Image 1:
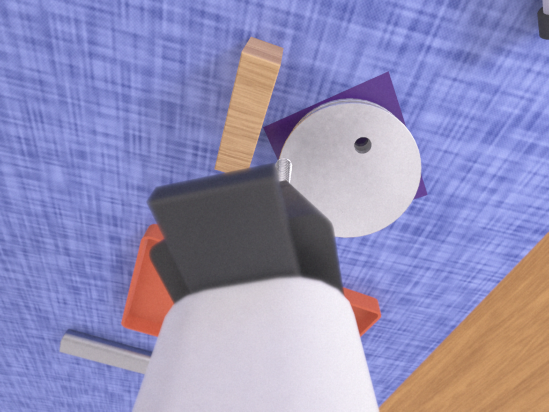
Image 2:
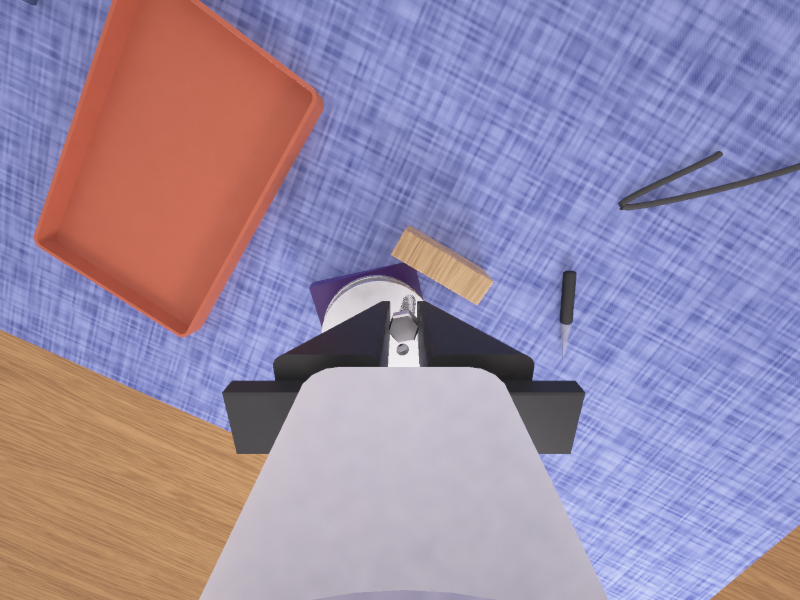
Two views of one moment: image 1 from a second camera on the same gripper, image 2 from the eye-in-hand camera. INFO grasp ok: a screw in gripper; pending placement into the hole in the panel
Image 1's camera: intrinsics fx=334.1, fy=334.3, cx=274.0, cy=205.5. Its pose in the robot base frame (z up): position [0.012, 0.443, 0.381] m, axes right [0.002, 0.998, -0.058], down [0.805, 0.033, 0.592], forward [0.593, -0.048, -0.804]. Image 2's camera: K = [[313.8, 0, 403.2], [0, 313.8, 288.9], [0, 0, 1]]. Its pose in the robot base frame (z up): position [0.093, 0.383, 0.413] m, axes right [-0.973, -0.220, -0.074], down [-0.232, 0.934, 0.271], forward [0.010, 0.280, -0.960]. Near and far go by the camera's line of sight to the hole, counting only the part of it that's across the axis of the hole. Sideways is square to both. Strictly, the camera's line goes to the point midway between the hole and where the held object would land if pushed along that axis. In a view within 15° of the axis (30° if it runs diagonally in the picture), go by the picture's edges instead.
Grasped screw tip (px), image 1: [283, 165]
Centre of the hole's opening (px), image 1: [362, 145]
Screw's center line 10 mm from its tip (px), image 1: [281, 176]
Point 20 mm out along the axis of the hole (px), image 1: [366, 155]
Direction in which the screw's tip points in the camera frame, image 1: [0.11, -0.60, 0.79]
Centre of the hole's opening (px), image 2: [402, 349]
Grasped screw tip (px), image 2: [409, 301]
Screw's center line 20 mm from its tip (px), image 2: [407, 310]
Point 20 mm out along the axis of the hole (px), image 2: [408, 362]
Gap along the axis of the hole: 19 mm
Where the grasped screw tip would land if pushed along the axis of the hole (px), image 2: [403, 293]
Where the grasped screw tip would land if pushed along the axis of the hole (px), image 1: [288, 155]

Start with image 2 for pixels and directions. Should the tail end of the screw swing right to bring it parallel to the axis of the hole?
Yes

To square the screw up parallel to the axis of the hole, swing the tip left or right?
Left

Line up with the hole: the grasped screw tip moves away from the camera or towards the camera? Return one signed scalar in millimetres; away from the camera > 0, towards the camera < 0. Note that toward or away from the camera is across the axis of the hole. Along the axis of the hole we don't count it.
33

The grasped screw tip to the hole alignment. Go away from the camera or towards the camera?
Away

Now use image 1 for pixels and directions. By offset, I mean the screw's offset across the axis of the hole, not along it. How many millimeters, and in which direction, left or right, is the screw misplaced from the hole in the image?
37 mm, left

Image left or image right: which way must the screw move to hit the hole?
Image right
